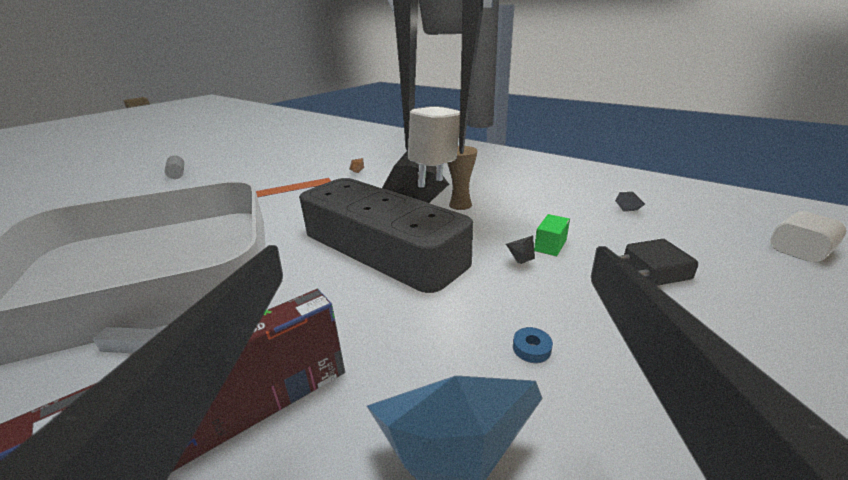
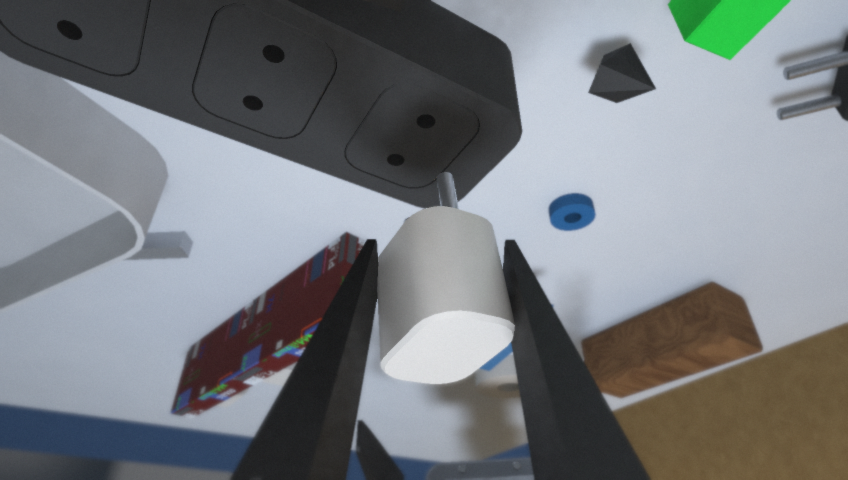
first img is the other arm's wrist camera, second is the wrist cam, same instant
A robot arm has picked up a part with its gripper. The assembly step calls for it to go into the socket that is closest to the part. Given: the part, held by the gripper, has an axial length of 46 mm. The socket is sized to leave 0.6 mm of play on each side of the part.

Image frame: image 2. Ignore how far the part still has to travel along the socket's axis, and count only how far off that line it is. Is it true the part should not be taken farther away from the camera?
No
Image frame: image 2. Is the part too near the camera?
Yes
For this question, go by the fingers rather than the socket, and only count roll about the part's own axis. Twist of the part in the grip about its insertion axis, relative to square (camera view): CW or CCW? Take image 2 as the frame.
CW
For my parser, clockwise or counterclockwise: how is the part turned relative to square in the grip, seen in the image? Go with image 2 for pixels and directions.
clockwise
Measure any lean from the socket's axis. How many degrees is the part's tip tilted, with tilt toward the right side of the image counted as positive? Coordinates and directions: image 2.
-6°
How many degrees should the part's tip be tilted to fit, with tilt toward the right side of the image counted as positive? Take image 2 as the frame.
6°
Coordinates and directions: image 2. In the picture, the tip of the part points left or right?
left
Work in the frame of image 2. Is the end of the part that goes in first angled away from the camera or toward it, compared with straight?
away
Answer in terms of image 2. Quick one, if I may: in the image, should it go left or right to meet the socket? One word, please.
left
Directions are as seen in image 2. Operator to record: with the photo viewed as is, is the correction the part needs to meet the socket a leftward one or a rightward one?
Leftward
